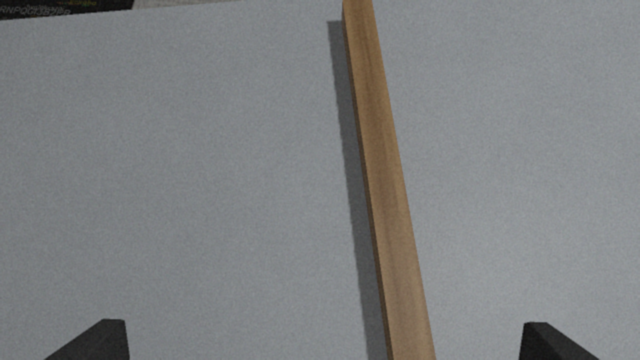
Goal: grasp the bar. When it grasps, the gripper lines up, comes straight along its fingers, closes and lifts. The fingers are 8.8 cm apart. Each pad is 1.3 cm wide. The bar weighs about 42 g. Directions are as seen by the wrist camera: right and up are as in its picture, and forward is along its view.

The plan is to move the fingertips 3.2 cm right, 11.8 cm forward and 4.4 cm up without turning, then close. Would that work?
No

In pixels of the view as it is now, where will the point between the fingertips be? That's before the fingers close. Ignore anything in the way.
(387, 163)

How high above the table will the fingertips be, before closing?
2.5 cm

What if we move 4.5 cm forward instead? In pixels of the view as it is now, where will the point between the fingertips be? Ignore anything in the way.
(322, 290)

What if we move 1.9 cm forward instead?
(324, 314)

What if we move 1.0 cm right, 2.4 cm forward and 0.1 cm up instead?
(360, 305)

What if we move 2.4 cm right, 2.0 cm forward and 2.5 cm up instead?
(412, 219)
